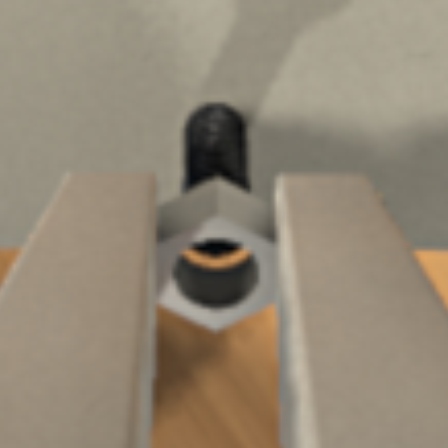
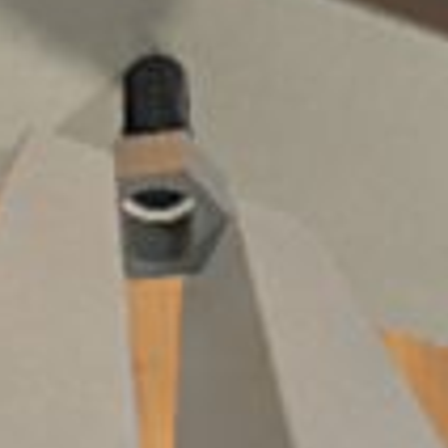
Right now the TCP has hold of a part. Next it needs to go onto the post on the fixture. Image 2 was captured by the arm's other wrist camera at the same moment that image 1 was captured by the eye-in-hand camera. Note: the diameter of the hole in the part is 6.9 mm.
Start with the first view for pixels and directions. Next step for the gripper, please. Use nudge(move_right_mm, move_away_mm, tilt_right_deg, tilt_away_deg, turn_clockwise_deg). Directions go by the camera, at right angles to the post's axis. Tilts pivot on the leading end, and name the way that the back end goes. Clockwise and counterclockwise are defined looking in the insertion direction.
nudge(0.0, 0.0, 0, 0, 0)
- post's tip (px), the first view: [216, 230]
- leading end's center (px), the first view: [216, 232]
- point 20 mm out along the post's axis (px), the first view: [217, 417]
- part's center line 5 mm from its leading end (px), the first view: [216, 273]
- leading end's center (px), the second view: [157, 184]
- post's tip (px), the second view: [157, 182]
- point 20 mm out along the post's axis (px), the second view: [161, 369]
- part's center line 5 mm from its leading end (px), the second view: [158, 225]
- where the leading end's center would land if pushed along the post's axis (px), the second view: [157, 182]
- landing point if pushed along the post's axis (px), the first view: [216, 230]
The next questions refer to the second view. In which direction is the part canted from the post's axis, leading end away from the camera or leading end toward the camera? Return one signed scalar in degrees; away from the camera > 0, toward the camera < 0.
0.0
